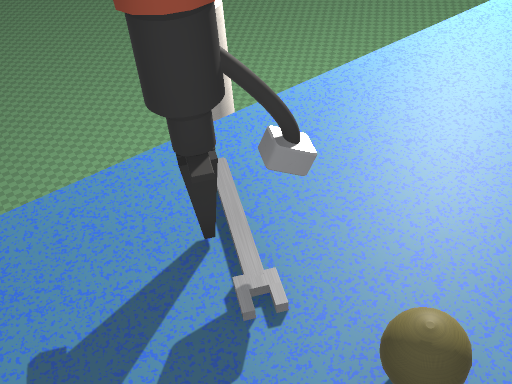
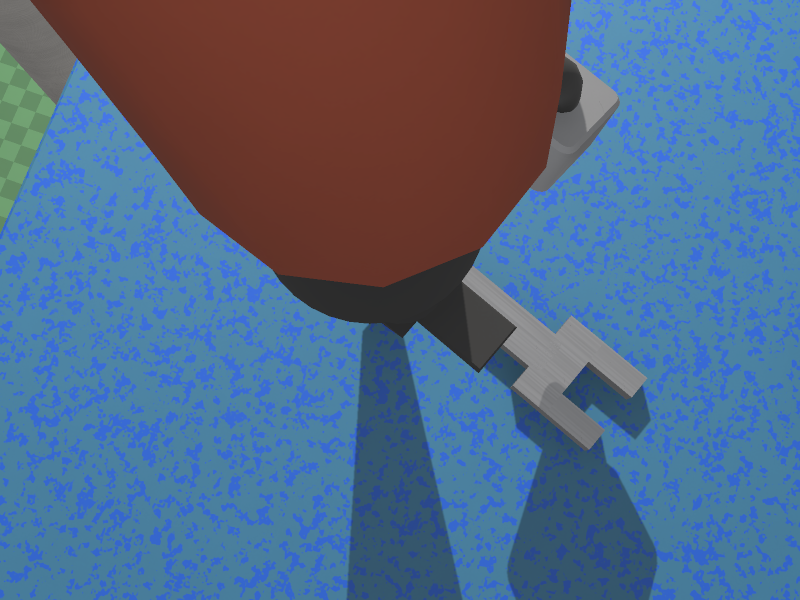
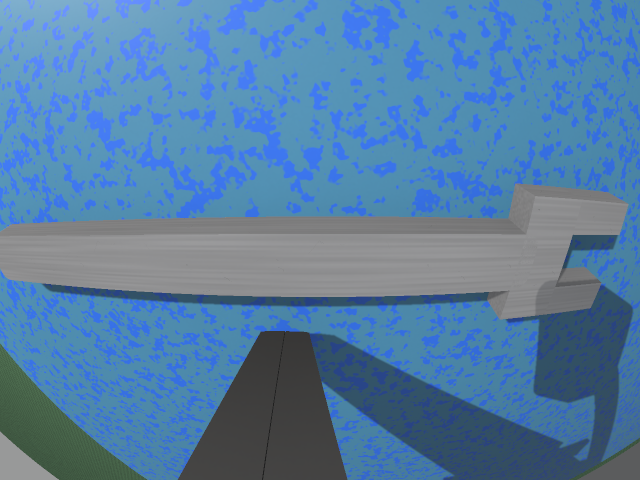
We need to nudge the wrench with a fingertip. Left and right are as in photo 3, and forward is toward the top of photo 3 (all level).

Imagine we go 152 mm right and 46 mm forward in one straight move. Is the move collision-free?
No
